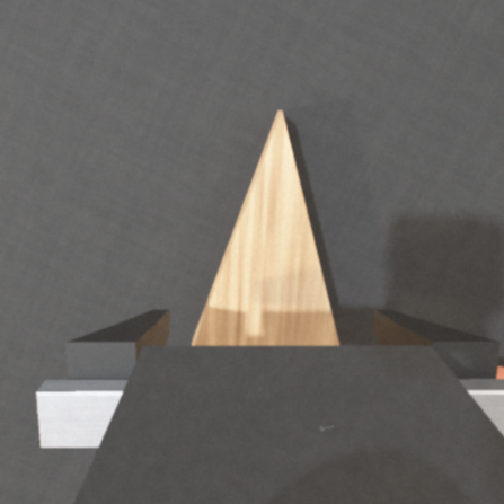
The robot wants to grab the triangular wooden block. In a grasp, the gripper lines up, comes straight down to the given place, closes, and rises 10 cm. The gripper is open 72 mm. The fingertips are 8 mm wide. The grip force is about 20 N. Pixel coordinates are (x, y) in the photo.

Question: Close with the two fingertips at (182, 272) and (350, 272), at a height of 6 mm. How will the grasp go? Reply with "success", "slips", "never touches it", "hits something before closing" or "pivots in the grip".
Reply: success
